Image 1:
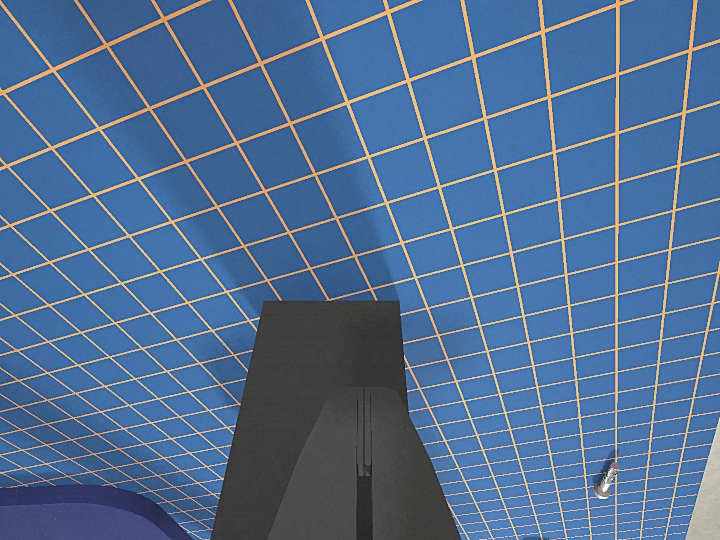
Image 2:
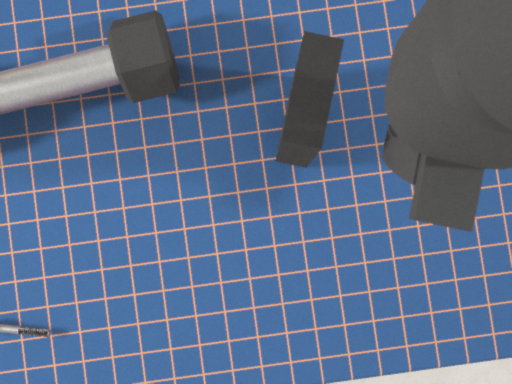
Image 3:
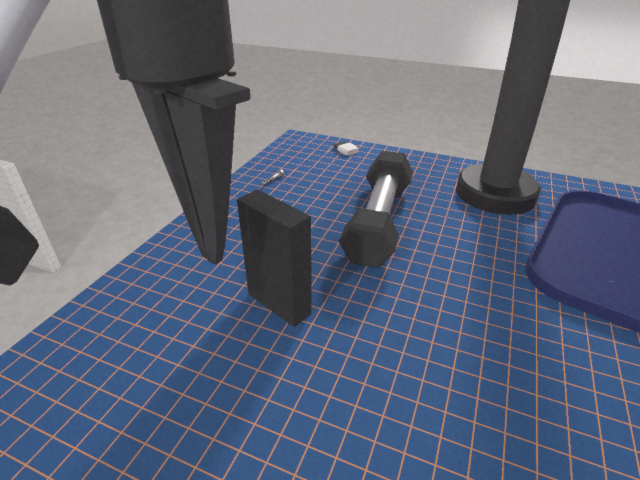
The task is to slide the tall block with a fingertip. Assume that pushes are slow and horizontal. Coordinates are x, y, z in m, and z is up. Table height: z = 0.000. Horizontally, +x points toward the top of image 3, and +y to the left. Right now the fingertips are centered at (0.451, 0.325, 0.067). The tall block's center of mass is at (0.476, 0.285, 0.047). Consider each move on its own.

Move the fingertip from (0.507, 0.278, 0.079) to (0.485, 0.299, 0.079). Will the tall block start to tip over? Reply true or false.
true

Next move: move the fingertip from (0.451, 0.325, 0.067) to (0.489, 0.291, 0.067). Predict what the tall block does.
It starts to tip over.

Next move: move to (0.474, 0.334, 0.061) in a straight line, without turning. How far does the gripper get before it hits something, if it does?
All the way

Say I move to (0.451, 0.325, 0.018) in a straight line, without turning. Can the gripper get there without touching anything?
Yes.
